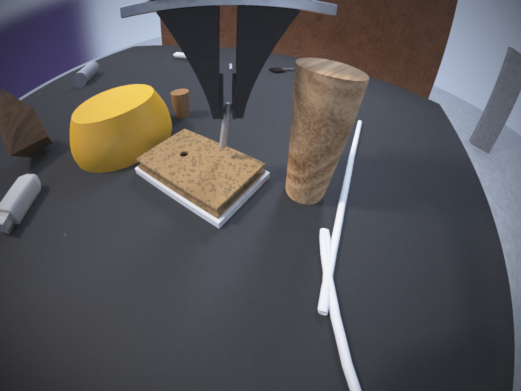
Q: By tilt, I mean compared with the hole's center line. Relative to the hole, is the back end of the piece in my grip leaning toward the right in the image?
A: Yes
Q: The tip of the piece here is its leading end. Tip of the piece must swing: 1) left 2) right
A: 2
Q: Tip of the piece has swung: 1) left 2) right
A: 1
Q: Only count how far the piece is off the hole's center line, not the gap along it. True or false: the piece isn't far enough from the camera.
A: True
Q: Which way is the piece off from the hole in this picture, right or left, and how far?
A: Right, 24.8 mm
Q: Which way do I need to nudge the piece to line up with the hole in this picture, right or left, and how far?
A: Left, 24.8 mm
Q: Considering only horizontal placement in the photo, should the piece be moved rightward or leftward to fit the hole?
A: It should be moved leftward.
